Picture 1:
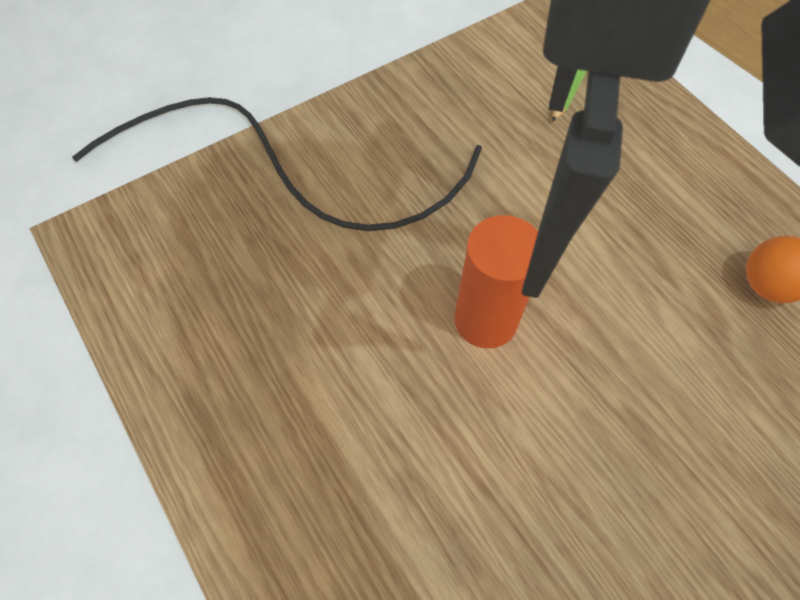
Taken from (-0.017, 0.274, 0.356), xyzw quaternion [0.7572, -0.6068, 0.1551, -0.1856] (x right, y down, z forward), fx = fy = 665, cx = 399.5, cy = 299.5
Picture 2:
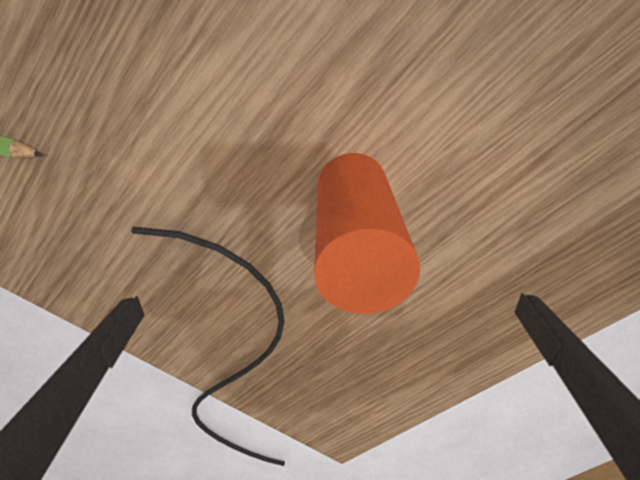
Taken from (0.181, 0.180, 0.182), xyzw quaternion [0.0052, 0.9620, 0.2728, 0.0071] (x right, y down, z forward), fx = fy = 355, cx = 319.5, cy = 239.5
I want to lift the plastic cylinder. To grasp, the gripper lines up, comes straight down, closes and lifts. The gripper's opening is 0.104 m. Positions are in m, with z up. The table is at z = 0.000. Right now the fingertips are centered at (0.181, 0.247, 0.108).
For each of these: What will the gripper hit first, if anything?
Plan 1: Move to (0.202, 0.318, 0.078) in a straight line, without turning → Nothing
